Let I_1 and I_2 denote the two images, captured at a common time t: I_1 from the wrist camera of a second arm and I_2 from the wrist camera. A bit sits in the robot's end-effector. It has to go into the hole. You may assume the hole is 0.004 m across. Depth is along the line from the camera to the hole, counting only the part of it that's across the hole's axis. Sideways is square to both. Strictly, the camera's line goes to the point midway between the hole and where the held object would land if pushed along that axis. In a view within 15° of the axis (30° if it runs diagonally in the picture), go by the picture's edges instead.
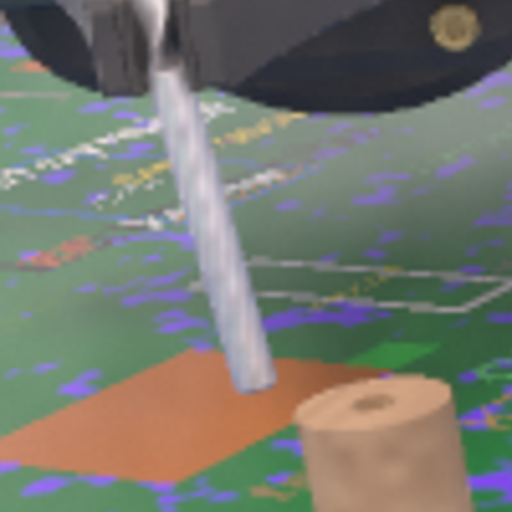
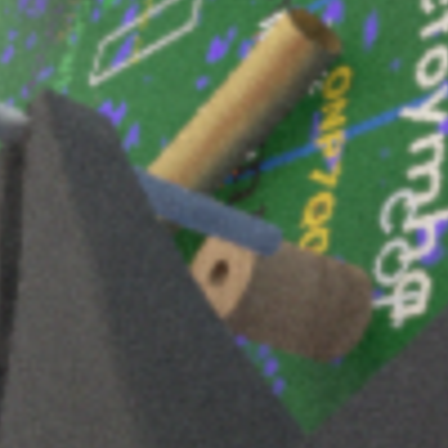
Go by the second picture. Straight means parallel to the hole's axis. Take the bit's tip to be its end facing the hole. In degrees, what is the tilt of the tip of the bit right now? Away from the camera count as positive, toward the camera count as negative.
+6°
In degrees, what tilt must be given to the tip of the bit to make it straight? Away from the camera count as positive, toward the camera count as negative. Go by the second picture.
-6°
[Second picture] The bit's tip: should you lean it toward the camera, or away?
toward
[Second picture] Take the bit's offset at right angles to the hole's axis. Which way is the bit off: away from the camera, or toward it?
toward
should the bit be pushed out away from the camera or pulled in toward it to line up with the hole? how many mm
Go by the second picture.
pushed out away from the camera, 9.8 mm
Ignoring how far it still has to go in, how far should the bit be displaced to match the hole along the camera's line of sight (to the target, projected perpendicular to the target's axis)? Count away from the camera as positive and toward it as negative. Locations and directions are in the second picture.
+9.8 mm
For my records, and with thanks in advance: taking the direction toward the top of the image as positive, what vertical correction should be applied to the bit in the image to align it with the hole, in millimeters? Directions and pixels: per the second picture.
-5.6 mm
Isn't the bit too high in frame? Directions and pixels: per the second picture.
Yes
